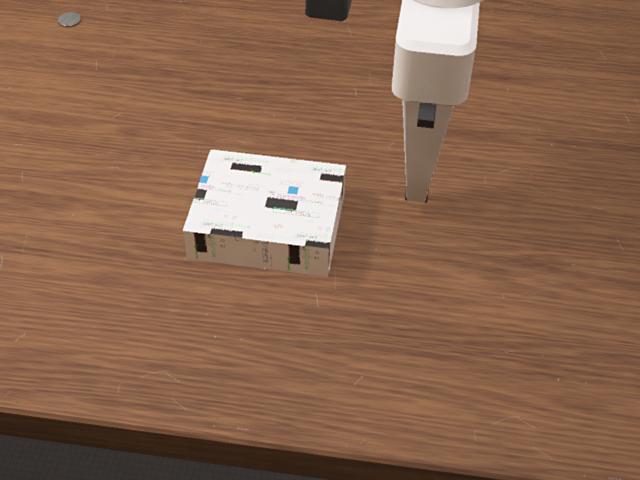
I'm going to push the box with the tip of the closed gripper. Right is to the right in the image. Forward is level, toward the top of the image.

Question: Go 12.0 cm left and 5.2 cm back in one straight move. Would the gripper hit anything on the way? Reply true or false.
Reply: true
